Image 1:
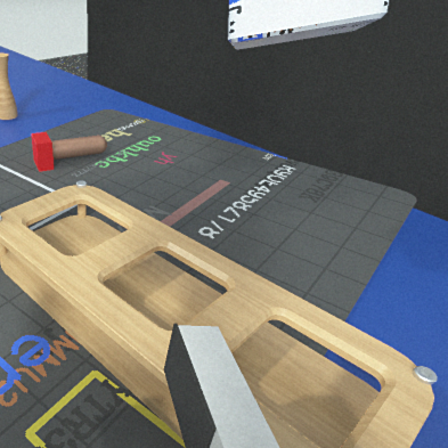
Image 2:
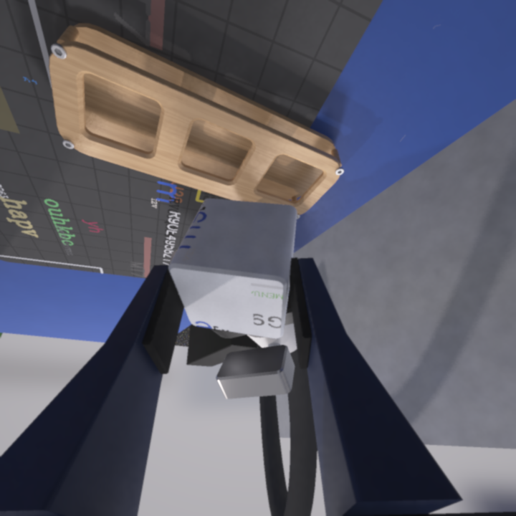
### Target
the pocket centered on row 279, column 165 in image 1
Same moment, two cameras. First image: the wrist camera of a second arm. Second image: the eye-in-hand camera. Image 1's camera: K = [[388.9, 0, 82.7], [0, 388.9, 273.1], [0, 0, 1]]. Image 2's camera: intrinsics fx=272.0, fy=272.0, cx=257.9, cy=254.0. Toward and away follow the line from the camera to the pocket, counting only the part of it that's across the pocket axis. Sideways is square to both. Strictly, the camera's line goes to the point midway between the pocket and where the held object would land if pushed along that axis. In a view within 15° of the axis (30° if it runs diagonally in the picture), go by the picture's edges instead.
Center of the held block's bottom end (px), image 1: (296, 36)
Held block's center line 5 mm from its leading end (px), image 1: (298, 16)
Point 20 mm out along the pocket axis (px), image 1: (171, 239)
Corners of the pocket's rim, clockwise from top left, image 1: (97, 276), (161, 240), (234, 282), (170, 330)
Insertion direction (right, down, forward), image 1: [0.02, 0.76, 0.65]
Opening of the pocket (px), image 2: (215, 156)
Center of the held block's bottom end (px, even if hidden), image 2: (251, 235)
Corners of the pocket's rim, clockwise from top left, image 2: (194, 119), (255, 144), (232, 185), (179, 167)
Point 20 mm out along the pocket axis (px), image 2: (214, 177)
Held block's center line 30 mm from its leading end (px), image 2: (234, 293)
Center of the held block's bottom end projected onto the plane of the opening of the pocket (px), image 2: (249, 119)
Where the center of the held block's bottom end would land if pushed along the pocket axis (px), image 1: (231, 257)
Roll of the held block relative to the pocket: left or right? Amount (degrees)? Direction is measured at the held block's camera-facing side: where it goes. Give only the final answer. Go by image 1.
Right, 29°
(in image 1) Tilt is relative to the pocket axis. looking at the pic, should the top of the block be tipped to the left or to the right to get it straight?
right
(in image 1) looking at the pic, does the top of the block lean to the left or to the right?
left
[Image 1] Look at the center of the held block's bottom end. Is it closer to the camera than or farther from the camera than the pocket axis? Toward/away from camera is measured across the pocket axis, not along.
Farther
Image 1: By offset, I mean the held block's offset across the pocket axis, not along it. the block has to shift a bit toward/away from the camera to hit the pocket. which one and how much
toward, 24.2 mm
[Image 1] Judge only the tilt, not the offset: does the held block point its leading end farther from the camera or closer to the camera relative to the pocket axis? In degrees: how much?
Closer, 13°
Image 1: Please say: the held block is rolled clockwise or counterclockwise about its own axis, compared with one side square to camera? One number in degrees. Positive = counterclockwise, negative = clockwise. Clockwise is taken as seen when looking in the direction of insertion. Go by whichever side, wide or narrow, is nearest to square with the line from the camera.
+4
